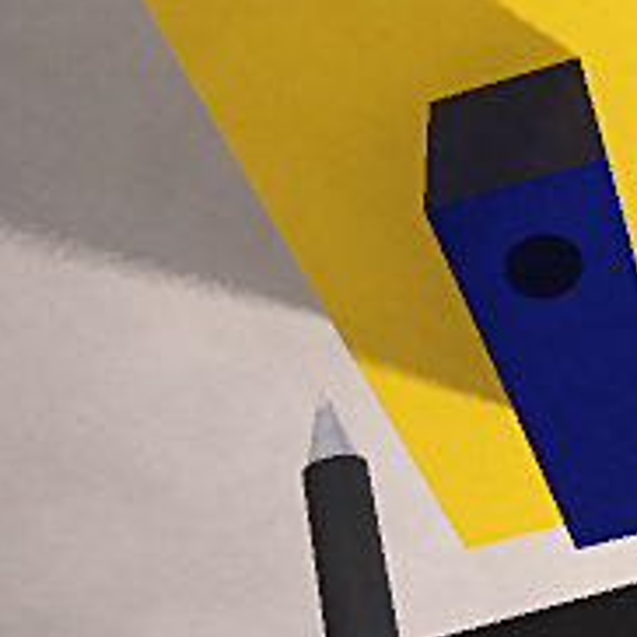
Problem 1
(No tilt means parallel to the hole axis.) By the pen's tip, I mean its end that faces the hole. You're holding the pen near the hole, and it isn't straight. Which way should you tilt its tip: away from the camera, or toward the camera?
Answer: away

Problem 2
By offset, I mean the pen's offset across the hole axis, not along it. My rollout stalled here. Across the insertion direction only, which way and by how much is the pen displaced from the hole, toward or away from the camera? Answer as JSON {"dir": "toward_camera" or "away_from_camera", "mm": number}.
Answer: {"dir": "away_from_camera", "mm": 17.9}

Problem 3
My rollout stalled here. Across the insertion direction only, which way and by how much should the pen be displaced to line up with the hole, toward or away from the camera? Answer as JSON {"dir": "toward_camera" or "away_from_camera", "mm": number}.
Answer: {"dir": "toward_camera", "mm": 17.9}

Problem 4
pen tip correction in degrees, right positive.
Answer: 13

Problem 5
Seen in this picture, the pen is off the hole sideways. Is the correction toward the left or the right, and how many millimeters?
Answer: Toward the right, 27.9 mm

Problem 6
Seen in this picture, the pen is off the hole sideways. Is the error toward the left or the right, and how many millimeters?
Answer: Toward the left, 27.9 mm
